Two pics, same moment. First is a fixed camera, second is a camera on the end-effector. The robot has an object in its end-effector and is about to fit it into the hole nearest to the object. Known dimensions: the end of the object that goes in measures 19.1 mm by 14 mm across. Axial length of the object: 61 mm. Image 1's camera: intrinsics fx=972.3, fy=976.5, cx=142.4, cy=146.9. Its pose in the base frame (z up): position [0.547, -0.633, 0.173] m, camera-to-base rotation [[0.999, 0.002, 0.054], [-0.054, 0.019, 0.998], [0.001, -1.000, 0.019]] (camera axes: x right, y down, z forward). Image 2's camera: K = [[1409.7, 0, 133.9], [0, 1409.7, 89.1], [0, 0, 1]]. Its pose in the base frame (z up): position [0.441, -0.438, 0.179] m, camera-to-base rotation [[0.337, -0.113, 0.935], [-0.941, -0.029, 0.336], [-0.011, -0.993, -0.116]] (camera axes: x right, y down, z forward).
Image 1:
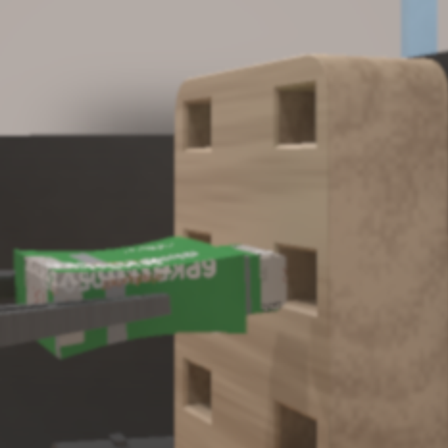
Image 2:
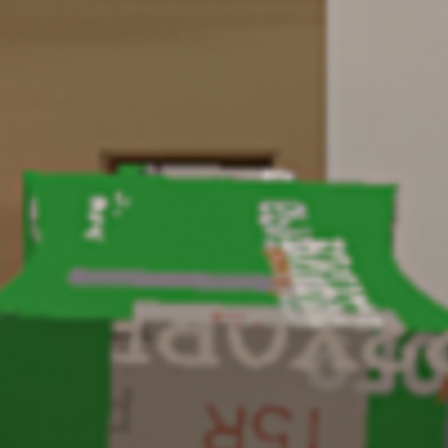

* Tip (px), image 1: [270, 275]
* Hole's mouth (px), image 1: [294, 278]
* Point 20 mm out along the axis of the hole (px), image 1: [223, 281]
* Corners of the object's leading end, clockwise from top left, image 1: [255, 248], [285, 256], [286, 302], [257, 292]
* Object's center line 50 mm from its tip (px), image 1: [79, 295]
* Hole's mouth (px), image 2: [190, 218]
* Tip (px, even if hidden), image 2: [203, 221]
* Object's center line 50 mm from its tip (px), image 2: [215, 388]
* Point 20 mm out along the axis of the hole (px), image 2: [192, 257]
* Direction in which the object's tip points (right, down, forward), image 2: [0.03, -0.17, 0.98]
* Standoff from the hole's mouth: 7.6 mm
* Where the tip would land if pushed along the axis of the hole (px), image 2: [202, 207]
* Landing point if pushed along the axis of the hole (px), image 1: [297, 273]

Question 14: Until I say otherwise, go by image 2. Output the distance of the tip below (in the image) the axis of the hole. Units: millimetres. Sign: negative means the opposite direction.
-1.2

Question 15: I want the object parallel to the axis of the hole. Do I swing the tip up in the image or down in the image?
Down

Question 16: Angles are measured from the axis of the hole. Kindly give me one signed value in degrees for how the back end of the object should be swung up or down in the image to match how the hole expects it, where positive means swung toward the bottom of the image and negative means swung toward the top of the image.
-3.2°

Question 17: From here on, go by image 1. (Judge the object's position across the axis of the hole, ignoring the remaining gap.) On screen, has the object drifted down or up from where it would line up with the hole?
Up

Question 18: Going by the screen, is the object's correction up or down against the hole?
The correction is down on the screen.
